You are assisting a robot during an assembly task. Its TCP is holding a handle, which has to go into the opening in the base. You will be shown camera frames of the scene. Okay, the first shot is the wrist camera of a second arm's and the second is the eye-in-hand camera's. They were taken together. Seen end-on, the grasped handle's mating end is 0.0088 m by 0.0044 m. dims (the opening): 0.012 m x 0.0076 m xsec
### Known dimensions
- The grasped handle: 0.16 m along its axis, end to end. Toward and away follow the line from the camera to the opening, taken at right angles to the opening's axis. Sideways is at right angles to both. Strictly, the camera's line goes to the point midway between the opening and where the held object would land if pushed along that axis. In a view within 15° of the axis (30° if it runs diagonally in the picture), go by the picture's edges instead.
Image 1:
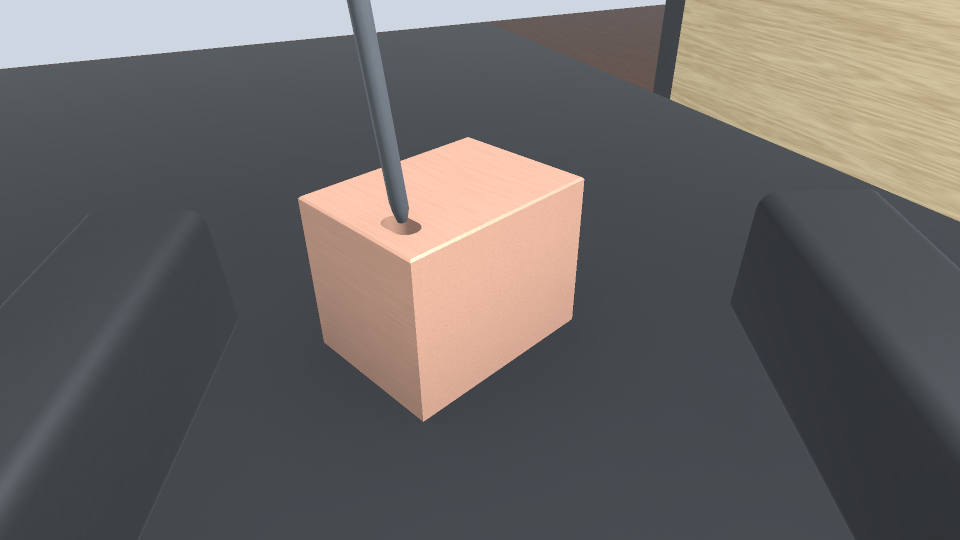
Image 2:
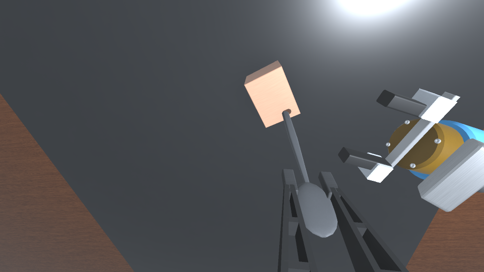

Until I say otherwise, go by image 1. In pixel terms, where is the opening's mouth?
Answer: [400, 224]

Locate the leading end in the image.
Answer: [401, 218]

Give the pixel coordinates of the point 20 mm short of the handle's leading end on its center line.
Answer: [387, 146]

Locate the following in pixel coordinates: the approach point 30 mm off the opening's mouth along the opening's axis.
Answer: [390, 108]

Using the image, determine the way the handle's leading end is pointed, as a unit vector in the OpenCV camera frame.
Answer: [0.09, 0.80, 0.59]

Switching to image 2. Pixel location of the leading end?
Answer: [284, 111]

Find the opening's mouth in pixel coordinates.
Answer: [286, 112]

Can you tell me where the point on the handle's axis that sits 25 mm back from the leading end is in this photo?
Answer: [287, 121]

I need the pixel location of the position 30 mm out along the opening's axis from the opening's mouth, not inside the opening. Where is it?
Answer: [290, 122]

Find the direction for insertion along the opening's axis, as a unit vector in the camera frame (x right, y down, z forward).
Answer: [0.08, -0.49, 0.87]

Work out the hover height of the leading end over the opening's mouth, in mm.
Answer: 1

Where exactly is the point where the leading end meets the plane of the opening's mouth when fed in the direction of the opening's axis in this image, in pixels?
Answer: [284, 111]

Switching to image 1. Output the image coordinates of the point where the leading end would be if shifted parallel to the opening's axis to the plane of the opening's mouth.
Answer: [401, 220]

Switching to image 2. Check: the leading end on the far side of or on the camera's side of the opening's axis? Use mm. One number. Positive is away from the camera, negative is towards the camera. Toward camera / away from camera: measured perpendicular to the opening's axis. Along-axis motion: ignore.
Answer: -2

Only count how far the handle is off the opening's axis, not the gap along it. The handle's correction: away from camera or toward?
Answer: Away from the camera.

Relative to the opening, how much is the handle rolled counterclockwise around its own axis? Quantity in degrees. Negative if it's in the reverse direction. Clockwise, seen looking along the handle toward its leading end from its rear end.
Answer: -29

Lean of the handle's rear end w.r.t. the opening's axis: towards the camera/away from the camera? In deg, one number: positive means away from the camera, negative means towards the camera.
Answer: +6

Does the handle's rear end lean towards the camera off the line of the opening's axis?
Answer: No

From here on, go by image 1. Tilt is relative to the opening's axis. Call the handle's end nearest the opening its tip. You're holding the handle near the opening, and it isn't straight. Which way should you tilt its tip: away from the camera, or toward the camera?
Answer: toward
